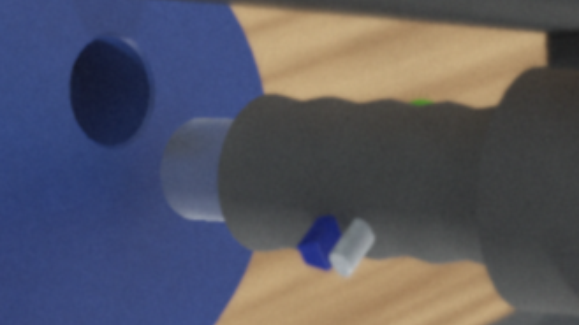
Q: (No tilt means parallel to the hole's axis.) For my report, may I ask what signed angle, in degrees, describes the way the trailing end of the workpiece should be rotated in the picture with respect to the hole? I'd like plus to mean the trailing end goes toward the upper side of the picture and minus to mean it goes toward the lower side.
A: +4°

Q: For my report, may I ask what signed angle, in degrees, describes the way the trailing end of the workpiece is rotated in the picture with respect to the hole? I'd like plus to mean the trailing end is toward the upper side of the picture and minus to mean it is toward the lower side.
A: -4°

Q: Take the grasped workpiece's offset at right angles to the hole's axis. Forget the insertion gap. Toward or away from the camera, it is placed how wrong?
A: Too far away from the camera

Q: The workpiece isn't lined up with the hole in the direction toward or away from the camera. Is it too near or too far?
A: Too far

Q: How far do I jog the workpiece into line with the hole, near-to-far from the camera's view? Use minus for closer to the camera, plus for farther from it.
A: -3.7 mm

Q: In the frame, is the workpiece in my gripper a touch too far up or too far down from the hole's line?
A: down

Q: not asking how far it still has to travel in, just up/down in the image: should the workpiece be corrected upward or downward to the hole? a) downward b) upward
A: b
